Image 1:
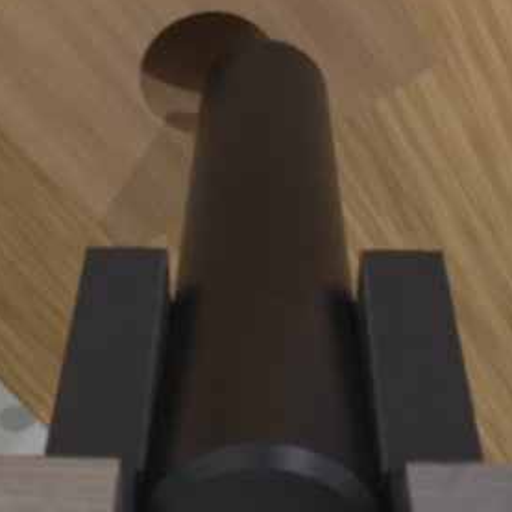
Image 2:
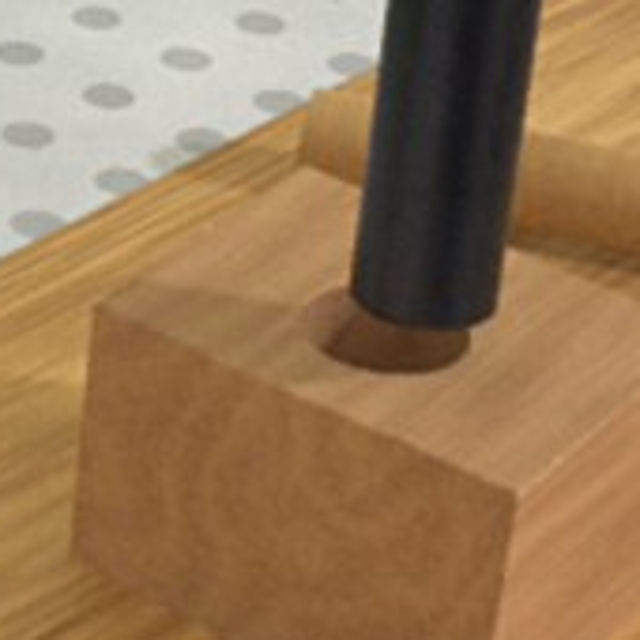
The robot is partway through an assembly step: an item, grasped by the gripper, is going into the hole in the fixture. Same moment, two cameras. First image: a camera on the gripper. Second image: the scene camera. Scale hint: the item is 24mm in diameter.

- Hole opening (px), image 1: [209, 74]
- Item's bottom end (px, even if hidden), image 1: [264, 94]
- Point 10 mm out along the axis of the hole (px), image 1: [216, 100]
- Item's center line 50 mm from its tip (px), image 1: [263, 241]
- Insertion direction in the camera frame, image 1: [-0.15, -0.48, 0.86]
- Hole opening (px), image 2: [385, 328]
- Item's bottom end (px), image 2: [421, 307]
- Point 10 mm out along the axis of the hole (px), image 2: [392, 277]
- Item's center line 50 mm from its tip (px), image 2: [462, 12]
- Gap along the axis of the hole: 10.0 mm
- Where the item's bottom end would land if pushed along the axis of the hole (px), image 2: [413, 358]
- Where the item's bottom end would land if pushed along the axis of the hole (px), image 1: [256, 69]
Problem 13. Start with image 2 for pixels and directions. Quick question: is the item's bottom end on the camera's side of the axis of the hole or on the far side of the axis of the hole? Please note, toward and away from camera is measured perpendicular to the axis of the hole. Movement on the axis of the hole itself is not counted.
Camera's side
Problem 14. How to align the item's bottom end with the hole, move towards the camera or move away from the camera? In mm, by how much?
Away, 7.8 mm
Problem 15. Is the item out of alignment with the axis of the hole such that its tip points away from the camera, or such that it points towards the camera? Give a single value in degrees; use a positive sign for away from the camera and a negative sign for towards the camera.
-11
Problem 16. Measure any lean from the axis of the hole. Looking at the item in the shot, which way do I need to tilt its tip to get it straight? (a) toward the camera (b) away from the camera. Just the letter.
b
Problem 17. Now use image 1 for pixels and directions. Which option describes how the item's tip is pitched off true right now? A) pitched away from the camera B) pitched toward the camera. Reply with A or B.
A
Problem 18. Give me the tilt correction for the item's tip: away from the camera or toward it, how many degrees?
Toward the camera, 7°
